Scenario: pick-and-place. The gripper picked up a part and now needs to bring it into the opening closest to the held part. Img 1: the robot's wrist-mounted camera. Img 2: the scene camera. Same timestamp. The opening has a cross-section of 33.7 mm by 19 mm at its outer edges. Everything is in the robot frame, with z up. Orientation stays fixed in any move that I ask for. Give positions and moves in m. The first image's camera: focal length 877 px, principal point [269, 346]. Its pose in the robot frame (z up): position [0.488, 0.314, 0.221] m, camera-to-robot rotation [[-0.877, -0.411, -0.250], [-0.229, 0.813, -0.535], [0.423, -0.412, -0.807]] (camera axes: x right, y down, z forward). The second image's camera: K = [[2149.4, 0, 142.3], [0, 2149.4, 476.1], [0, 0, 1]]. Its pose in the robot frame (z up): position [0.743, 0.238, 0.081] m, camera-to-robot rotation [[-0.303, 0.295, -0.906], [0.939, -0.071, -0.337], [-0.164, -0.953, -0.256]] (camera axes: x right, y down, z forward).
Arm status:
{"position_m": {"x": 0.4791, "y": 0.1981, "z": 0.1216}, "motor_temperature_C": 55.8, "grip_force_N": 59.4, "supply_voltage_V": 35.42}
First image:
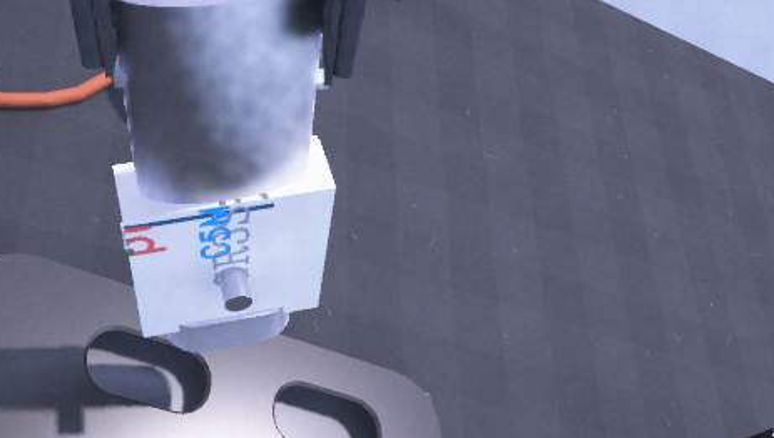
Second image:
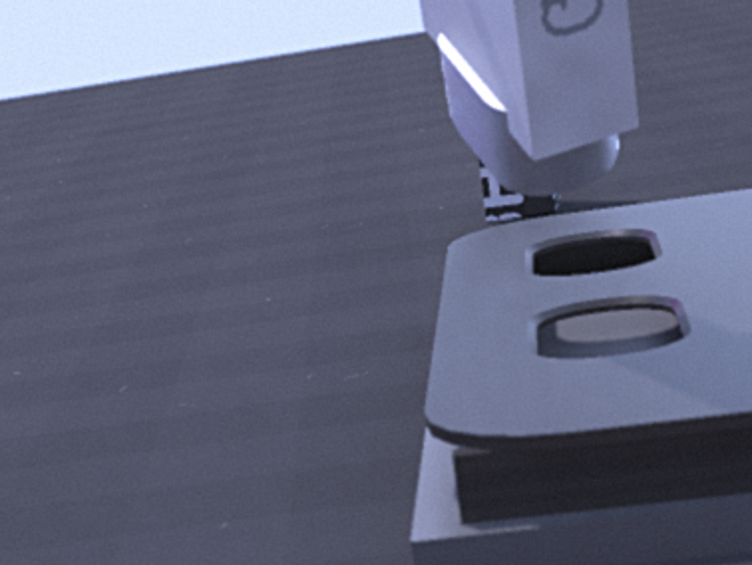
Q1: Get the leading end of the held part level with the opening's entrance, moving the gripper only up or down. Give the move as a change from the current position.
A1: {"x": 0.0000, "y": 0.0000, "z": -0.0249}
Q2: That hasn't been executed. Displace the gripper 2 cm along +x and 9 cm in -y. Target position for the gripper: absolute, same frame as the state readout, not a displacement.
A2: {"x": 0.4991, "y": 0.1081, "z": 0.1216}
